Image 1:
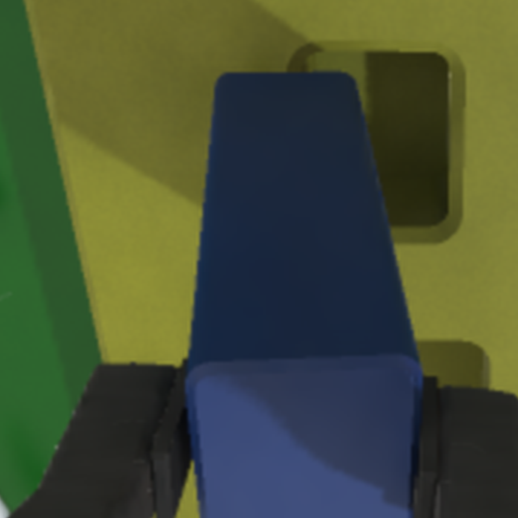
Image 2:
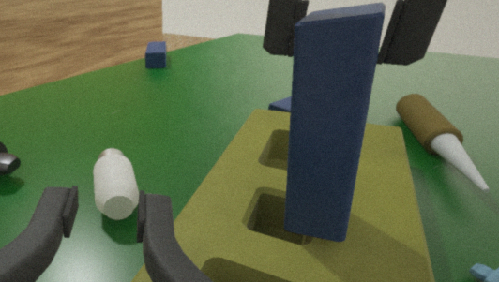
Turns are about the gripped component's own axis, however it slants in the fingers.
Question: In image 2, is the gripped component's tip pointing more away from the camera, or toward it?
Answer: Away
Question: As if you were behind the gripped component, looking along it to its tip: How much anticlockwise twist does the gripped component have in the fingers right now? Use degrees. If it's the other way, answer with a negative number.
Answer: 2
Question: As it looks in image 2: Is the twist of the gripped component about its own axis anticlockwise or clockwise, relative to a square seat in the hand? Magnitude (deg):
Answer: 2° anticlockwise
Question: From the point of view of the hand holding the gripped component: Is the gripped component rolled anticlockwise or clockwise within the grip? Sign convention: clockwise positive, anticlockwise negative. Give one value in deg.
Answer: -2
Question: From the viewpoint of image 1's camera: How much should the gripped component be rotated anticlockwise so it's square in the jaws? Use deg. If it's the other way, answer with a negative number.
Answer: -2
